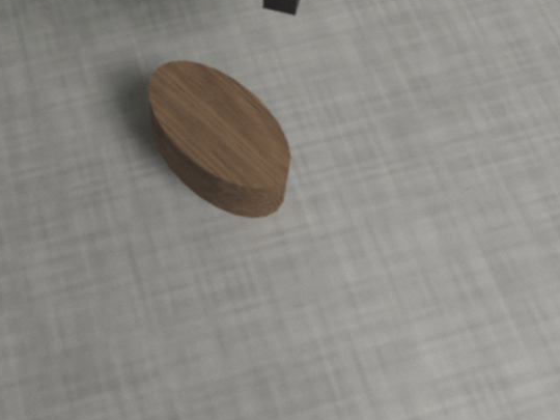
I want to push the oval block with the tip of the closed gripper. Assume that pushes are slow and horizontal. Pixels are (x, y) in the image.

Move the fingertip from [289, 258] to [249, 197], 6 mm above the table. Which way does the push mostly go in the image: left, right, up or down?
up

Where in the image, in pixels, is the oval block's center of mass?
[217, 138]

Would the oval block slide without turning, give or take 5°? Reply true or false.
true
